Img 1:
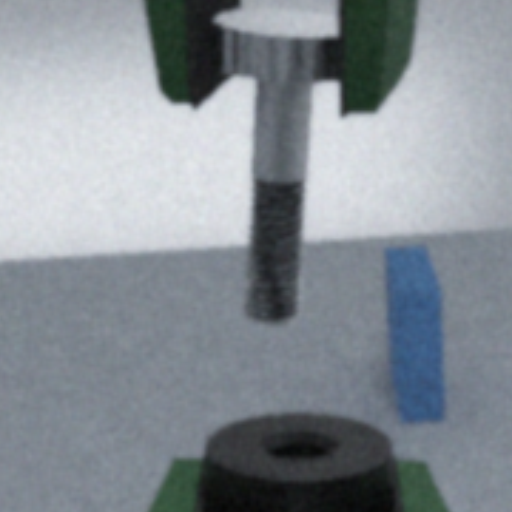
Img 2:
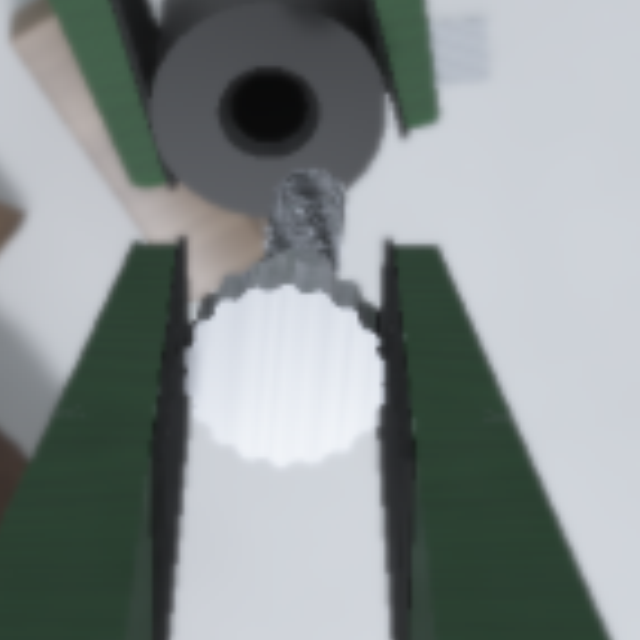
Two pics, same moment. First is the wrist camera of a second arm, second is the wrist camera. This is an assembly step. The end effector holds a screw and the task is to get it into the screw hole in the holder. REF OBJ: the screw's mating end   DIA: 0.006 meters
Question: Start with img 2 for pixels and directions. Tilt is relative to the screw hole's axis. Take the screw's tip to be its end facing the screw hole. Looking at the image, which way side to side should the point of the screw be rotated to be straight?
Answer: Left

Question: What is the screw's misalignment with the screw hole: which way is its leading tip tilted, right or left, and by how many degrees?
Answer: Right, 3.9 degrees

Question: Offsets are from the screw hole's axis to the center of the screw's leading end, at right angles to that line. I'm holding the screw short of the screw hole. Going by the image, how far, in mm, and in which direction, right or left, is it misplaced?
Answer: 3.4 mm, right

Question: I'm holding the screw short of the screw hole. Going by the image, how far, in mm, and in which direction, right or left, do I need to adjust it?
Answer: 3.4 mm, left

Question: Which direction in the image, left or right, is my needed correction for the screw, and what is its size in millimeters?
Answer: Left, 3.4 mm

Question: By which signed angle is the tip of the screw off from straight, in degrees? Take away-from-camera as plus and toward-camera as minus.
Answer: +2.0°

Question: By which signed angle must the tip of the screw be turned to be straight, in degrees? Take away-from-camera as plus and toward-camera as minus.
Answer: -2.0°

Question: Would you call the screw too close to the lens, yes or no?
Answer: No

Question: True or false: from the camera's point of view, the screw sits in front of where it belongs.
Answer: False
